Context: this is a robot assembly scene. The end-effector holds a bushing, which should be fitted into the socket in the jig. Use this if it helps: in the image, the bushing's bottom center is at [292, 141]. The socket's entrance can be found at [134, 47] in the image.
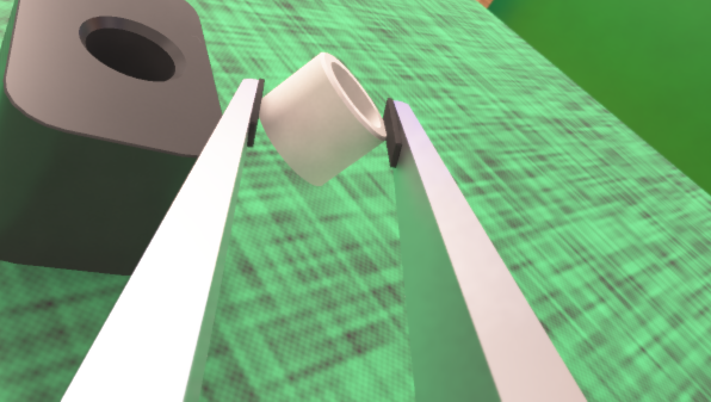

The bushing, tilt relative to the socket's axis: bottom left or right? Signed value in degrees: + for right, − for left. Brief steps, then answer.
Bottom at [292, 141]
10 mm back along its center line: [332, 112]
If it were straight, that would be at [315, 102]
The difference has a component of 20.4 px right
At about 5.21 px/mm, that's 20.4 / 5.21 = 3.9 mm
Its upper end leans asin(3.9 / 10) = 23° that way, so its bottom points left
Answer: -23
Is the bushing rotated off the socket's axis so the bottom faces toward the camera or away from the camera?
toward
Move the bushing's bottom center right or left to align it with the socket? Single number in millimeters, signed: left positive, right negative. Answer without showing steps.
37.8
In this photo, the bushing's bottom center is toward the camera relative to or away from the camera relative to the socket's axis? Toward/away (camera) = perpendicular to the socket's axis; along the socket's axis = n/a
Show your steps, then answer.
Bottom at [292, 141], socket at [134, 47]
Gap along the axis ≈ 11.4 mm
Pushed straight in, it lands at [267, 183]
Its miss has a component of 65.1 px toward the camera
Scale that way ≈ 2.49 px/mm
Offset = 65.1 / 2.49 = 26.1 mm
Answer: toward
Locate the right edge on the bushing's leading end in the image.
[325, 178]
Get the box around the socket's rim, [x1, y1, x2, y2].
[88, 21, 178, 76]
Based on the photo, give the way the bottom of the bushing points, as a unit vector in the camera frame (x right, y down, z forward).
[-0.78, 0.58, 0.25]
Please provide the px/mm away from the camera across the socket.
2.2
